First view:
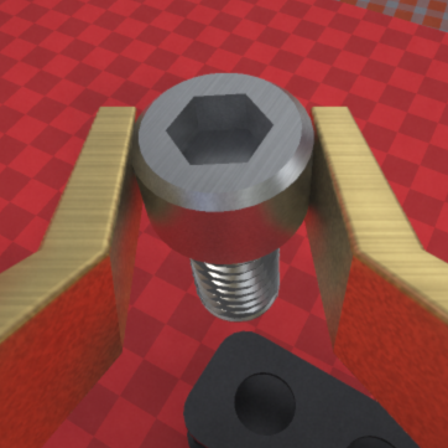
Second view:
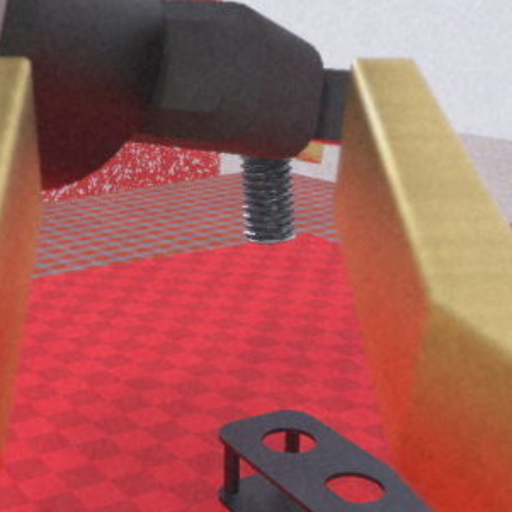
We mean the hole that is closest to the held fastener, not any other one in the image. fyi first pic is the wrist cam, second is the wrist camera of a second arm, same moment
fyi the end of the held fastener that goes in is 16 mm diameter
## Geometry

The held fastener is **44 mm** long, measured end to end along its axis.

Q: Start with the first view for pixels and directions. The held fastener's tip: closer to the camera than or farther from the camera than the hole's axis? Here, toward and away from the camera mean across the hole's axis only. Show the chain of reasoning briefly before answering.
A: The first view: leading end at (237, 285), hole at (264, 402)
The second view: leading end at (269, 238), hole at (289, 439)
Let g be the gap along the axis, d the offset away from the first view's camera, and s the offset to the right in the first view
s ≈ -8.8 mm
In the first view it looks 19.3 mm out along the axis: 0.31 g + 0.95 d + 0.08 s = 19.3
In the second view it looks 58.2 mm out along the axis: 0.89 g + 0.38 d - 0.23 s = 58.2
Solving: g = 62.9 mm, d = 0.5 mm
Answer: farther
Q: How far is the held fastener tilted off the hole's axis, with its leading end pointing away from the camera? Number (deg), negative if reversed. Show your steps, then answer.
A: Leading end at (237, 285)
30 mm back along its center line: (226, 190)
If it were straight, that would be at (241, 189)
The difference has a component of 2.2 px closer to the camera
At about 5.3 px/mm, that's 2.2 / 5.3 = 0.4 mm
Its tail end leans asin(0.4 / 30) = 1° that way, so its leading end points farther from the camera
Answer: +1
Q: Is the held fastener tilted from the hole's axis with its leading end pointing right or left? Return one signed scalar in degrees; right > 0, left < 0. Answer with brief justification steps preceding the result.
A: Leading end at (237, 285)
30 mm back along its center line: (226, 190)
If it were straight, that would be at (241, 189)
The difference has a component of 15.0 px left
At about 6.64 px/mm, that's 15.0 / 6.64 = 2.3 mm
Its tail end leans asin(2.3 / 30) = 4° that way, so its leading end points right
Answer: +4
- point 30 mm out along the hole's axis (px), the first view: (272, 360)
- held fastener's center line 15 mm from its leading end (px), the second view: (267, 190)
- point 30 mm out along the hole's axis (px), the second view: (291, 347)
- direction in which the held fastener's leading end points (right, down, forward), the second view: [0.07, 0.99, 0.16]
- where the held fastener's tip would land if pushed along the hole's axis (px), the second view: (266, 430)
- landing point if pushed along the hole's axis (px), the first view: (233, 395)
